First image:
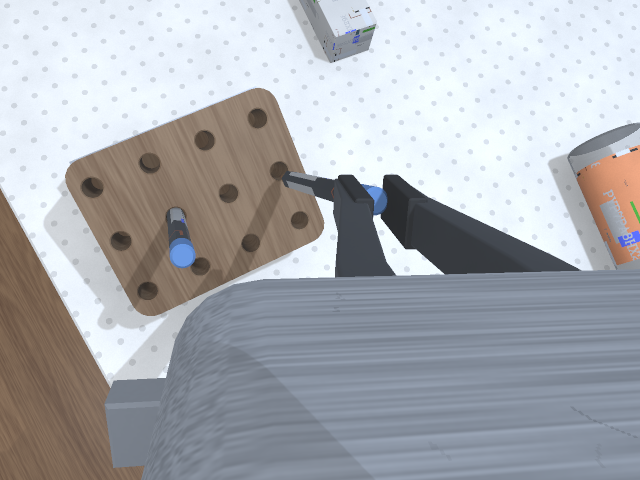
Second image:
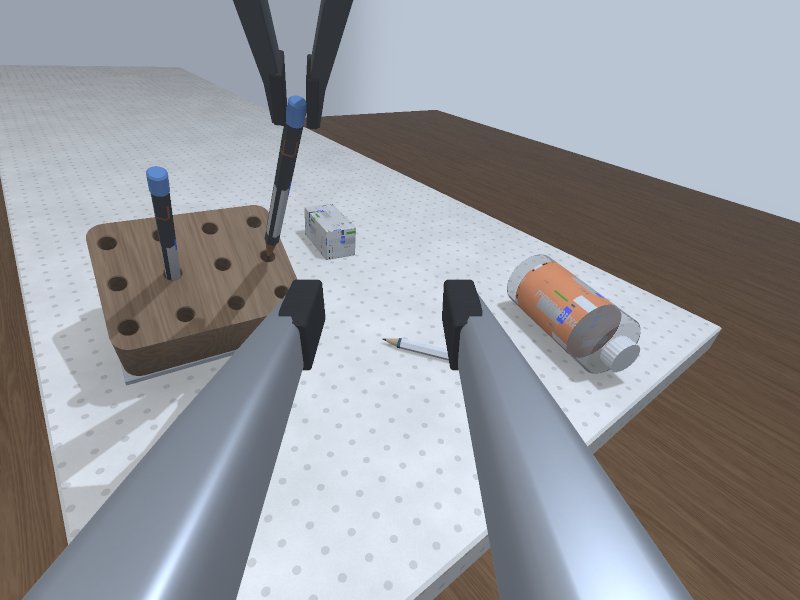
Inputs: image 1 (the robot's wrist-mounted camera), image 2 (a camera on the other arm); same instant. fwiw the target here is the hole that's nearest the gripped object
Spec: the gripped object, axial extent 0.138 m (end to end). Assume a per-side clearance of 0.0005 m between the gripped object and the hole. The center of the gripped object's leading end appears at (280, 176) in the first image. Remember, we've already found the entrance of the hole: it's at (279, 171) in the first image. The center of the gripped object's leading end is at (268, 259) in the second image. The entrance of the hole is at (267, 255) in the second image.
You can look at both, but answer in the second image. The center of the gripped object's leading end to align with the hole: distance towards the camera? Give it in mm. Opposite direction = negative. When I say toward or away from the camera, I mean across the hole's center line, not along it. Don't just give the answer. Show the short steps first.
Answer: The second image: leading end at (268, 259), hole at (267, 255)
The first image: leading end at (280, 176), hole at (279, 171)
Let g be the gap along the axis, d the offset away from the second image's camera, and s the offset to the right in the second image
s ≈ 0.5 mm
In the second image it looks -2.5 mm out along the axis: 0.58 g + 0.82 d = -2.5
In the first image it looks 2.9 mm across the axis (down is positive): -0.96 d - 0.3 s = 2.9
Solving: g = 0.2 mm, d = -3.2 mm
=> -3.2

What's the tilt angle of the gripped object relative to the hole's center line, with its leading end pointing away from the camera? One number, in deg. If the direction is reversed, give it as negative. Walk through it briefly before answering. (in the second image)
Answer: Leading end at (268, 259)
50 mm back along its center line: (276, 215)
If it were straight, that would be at (274, 216)
The difference has a component of 1.6 px further from the camera
At about 1.16 px/mm, that's 1.6 / 1.16 = 1.4 mm
Its rear end leans asin(1.4 / 50) = 2° that way, so its leading end points nearer to the camera
=> -2
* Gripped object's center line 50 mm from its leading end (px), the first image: (303, 182)
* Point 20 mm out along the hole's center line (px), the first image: (287, 174)
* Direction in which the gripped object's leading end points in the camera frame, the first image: [-0.30, -0.17, 0.94]
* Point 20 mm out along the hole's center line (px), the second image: (270, 239)
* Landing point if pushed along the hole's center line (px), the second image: (268, 259)
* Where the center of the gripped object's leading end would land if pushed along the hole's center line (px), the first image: (280, 176)

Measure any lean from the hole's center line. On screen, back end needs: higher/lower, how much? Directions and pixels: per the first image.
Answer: Lower, 2°

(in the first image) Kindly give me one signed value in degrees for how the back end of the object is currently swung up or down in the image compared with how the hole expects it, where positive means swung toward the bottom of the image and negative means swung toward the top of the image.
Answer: -2°
